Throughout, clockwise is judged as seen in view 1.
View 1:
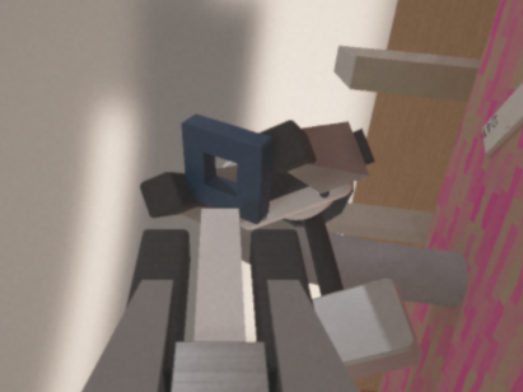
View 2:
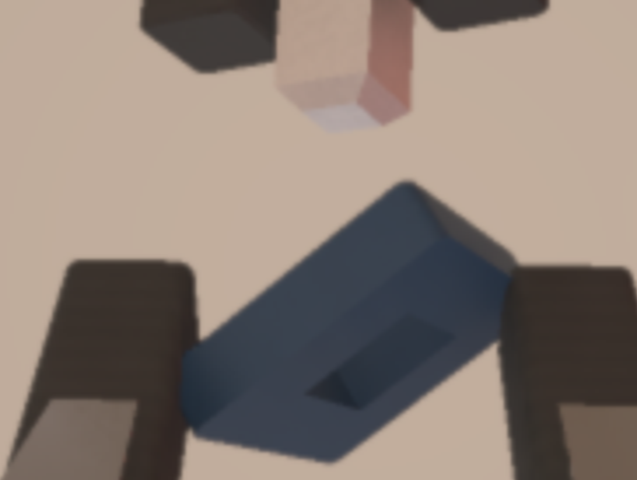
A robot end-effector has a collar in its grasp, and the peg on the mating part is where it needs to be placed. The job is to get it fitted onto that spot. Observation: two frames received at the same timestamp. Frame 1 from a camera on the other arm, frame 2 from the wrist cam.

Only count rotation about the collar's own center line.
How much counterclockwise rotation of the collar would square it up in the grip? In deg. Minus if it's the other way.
30
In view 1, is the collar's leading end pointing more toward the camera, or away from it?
toward
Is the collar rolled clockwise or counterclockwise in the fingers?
clockwise
